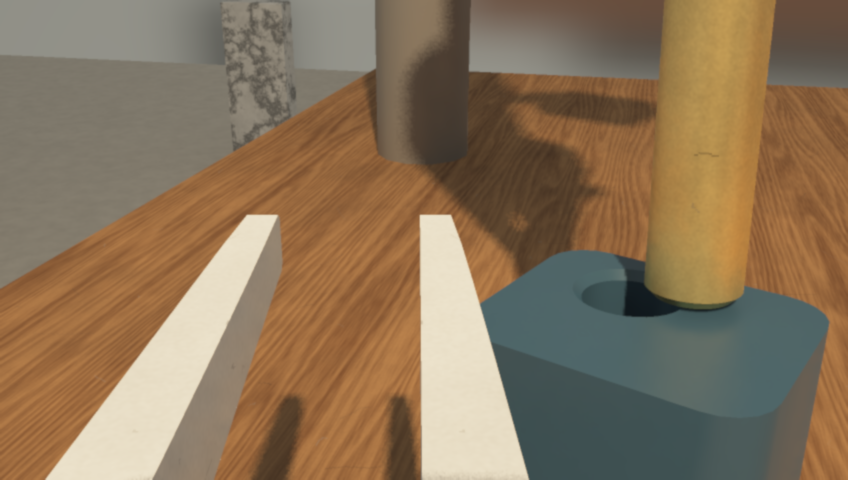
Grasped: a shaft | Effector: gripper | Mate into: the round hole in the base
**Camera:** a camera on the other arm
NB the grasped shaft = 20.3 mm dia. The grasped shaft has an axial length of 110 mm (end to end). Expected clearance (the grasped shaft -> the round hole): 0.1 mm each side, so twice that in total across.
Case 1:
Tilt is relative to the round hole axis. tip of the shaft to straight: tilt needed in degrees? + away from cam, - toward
+4°
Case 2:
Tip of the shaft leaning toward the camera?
Yes
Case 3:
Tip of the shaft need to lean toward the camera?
No
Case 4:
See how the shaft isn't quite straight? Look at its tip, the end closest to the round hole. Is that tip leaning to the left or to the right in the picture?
Right
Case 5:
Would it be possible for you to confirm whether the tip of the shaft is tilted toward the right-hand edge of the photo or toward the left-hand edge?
It is tilted toward the right-hand edge.
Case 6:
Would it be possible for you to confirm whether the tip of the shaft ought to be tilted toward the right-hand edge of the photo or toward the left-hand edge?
It ought to be tilted toward the left-hand edge.
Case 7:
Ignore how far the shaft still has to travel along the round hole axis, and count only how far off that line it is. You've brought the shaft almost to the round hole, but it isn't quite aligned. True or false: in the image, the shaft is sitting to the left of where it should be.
False
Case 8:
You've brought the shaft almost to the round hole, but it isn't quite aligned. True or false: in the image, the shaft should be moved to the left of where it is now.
True
